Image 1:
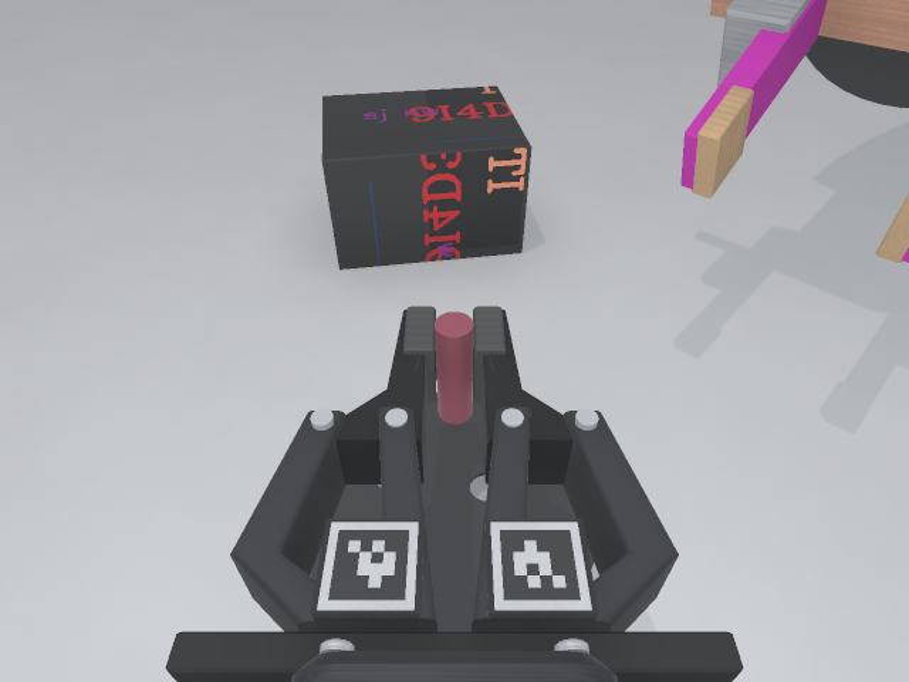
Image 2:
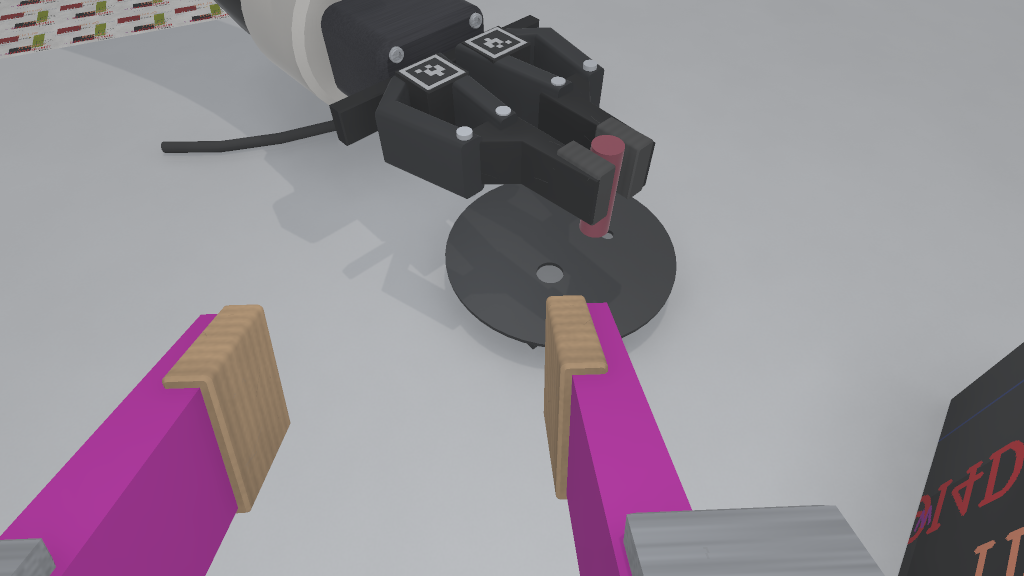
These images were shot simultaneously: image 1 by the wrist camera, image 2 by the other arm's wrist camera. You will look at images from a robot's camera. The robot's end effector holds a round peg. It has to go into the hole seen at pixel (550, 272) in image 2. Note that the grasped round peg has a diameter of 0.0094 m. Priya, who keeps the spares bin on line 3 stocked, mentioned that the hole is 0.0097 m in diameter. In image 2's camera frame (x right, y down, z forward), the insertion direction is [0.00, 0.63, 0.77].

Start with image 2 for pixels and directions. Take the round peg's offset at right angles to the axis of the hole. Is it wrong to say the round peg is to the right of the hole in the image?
No
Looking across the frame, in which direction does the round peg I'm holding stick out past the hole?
To the right.
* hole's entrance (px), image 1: [486, 486]
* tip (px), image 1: [455, 410]
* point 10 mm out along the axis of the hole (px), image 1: [487, 466]
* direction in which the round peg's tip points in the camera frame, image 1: [0.01, 0.73, 0.68]
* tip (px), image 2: [593, 227]
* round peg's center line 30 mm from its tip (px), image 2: [607, 150]
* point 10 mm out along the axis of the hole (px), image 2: [551, 253]
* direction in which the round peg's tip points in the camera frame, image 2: [-0.01, 0.64, 0.77]
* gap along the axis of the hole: 23 mm
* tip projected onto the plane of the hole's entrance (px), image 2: [586, 273]
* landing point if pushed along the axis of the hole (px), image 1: [455, 460]
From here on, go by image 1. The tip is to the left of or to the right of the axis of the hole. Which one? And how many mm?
left, 9 mm
